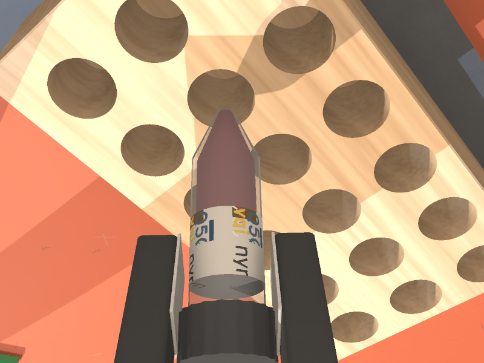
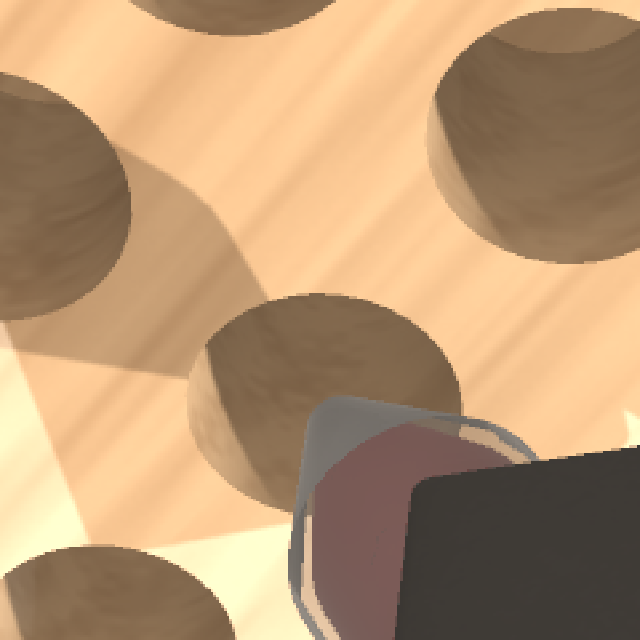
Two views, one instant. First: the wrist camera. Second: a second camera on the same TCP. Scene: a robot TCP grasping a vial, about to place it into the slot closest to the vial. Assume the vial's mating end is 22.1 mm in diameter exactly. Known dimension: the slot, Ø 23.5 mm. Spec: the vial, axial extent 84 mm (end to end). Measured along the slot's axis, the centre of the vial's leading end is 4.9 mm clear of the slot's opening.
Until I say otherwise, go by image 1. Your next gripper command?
Tilt the vial's tail end 2° left and 23° to the near side, pivoting on its tip. Move the vial 1.6 mm left and 1.7 mm to the near side. Then guide it straight in.
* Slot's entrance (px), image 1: [221, 99]
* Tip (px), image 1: [225, 111]
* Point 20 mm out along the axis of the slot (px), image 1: [219, 131]
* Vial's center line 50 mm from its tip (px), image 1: [226, 247]
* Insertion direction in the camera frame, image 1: [0.00, -0.61, 0.79]
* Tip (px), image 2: [337, 424]
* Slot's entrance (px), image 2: [324, 409]
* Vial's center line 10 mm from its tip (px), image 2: [379, 481]
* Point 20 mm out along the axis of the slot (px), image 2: [312, 554]
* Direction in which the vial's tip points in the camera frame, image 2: [-0.44, -0.46, 0.77]
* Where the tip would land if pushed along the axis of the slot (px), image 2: [340, 391]
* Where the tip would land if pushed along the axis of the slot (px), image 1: [225, 104]
